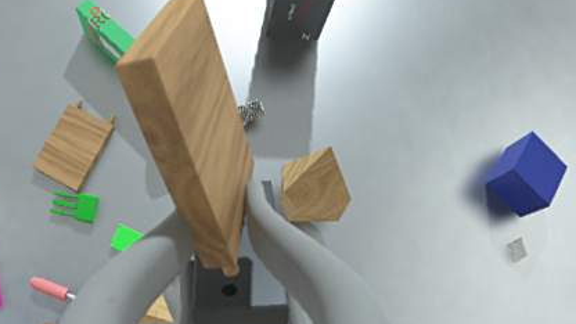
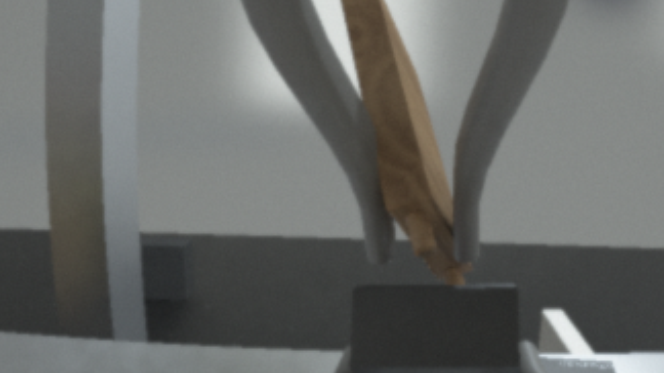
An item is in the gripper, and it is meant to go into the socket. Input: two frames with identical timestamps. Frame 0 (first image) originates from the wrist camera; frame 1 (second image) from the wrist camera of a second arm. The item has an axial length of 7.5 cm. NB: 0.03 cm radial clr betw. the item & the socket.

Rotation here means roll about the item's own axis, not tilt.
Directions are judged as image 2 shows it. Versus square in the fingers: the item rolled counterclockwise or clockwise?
counterclockwise
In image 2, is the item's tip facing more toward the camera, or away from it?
toward
